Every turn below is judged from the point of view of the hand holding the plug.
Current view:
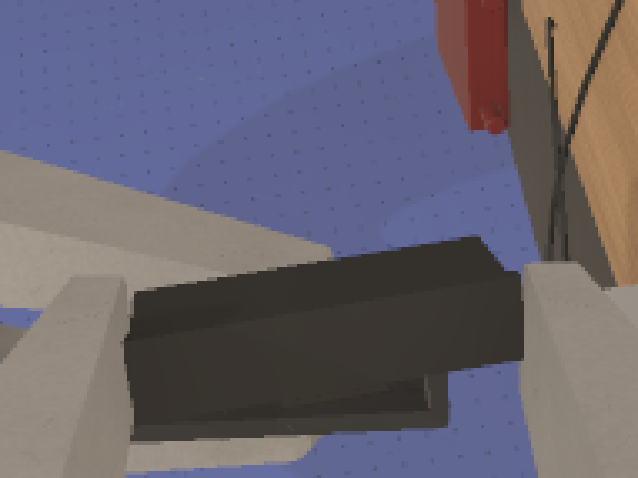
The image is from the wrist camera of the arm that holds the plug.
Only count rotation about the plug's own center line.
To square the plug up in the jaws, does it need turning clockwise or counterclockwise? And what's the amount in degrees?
clockwise, 6 deg
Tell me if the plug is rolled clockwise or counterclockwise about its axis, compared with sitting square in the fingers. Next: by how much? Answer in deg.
counterclockwise, 6 deg
